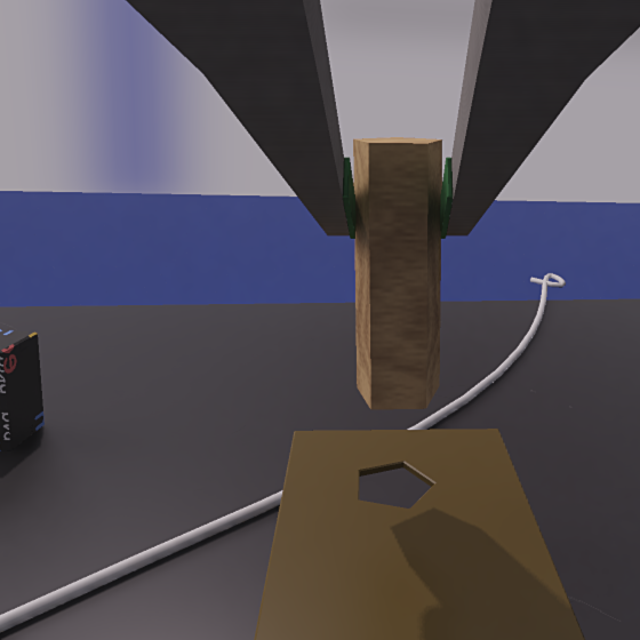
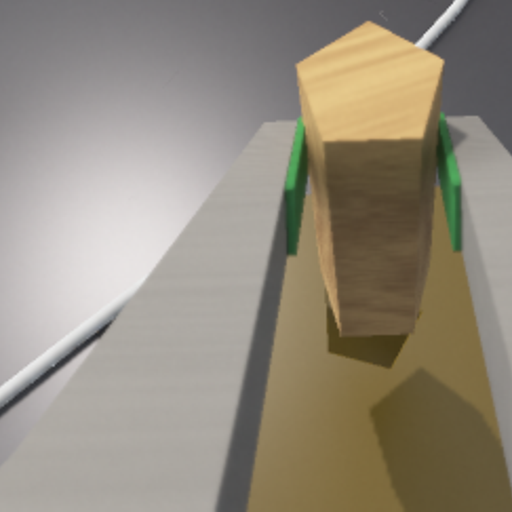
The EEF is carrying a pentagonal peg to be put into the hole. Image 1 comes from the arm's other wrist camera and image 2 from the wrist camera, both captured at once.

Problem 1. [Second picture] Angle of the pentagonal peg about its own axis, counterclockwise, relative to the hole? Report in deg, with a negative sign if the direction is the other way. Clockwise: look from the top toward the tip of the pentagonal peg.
+15
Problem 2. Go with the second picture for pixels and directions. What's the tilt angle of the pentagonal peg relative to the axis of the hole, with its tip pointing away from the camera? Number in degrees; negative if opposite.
0
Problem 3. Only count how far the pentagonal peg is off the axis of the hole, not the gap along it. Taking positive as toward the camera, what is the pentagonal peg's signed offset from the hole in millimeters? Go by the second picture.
+5.2 mm
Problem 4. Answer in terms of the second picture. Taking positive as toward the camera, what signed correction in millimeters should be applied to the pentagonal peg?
-5.2 mm
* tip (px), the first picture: (398, 392)
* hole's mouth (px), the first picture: (393, 483)
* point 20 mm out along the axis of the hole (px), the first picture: (396, 399)
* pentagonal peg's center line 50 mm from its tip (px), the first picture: (398, 149)
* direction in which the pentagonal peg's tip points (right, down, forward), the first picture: [-0.01, 0.98, 0.20]
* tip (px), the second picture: (375, 284)
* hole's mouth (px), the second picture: (370, 315)
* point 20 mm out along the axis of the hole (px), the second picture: (373, 263)
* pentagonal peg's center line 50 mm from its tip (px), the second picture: (371, 91)
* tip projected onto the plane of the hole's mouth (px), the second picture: (371, 347)
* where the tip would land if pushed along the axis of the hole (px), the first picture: (394, 497)
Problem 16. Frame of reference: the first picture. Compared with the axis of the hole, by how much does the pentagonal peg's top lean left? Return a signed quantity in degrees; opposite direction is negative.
+2
